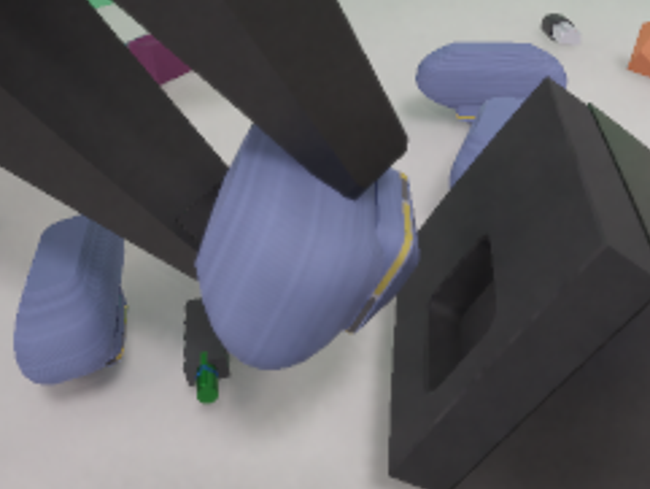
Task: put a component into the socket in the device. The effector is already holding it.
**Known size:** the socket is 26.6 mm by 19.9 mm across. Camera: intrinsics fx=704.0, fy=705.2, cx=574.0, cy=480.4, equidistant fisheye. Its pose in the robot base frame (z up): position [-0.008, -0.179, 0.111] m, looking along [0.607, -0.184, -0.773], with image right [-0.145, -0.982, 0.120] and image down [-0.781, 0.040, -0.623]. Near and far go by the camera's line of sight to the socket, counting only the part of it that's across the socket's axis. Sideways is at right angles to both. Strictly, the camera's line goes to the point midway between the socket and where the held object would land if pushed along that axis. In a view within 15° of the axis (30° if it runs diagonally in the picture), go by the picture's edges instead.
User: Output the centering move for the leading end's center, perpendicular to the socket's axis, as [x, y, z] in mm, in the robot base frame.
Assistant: [-2.3, 1.3, -1.9]

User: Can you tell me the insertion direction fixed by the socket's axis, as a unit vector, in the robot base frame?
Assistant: [0.00, -0.83, -0.56]

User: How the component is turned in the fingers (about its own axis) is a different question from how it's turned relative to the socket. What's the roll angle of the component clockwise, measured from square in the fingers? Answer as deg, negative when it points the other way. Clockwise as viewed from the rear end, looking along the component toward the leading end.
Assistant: -21

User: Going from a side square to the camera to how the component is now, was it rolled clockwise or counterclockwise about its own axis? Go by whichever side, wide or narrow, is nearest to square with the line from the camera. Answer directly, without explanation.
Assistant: clockwise

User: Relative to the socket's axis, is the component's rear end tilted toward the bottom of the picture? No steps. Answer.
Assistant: yes

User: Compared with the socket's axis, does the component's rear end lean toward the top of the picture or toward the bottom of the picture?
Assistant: down

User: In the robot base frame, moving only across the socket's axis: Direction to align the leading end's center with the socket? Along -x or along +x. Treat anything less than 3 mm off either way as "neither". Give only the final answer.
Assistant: neither

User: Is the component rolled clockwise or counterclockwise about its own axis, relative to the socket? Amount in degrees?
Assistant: counterclockwise, 3°
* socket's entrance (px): (456, 310)
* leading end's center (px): (403, 261)
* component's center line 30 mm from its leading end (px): (239, 190)
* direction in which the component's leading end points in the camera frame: [0.74, 0.25, 0.62]
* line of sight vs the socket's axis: 69°
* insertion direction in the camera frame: [0.74, 0.32, 0.59]
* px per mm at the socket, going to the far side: 2.1
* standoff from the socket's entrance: 12.5 mm
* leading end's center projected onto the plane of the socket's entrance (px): (464, 293)
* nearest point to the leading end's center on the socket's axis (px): (395, 279)
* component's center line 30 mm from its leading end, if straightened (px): (243, 181)
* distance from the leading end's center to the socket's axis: 3.3 mm
